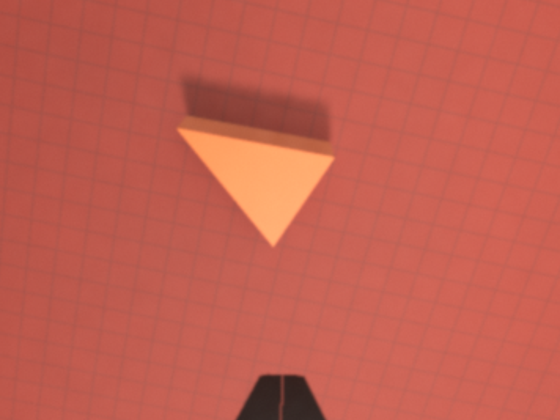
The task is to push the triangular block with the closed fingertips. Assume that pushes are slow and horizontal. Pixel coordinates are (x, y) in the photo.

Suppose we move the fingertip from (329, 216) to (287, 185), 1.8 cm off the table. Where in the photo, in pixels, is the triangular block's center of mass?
(263, 170)

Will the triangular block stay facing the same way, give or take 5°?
Yes
